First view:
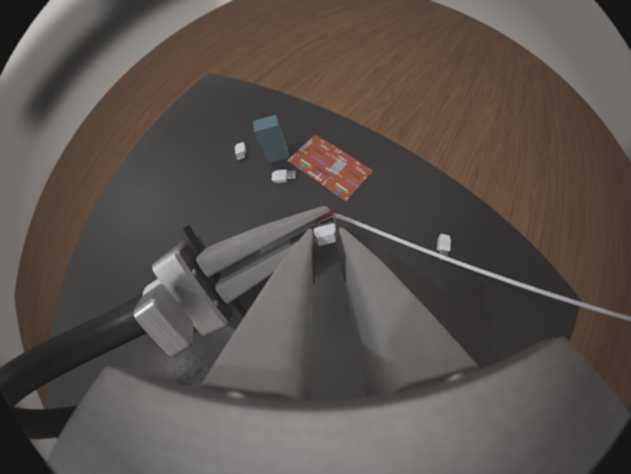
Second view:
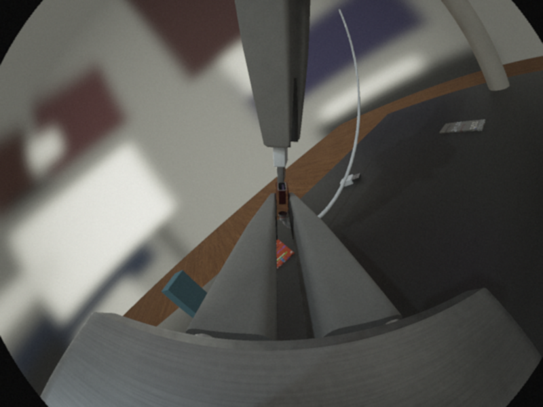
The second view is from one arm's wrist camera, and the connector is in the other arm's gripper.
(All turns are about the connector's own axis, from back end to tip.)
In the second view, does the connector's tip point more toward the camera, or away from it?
away
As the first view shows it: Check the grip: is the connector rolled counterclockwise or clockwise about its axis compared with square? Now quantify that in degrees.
13 degrees counterclockwise
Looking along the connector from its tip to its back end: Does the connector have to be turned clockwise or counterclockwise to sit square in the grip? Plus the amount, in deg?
13 degrees counterclockwise
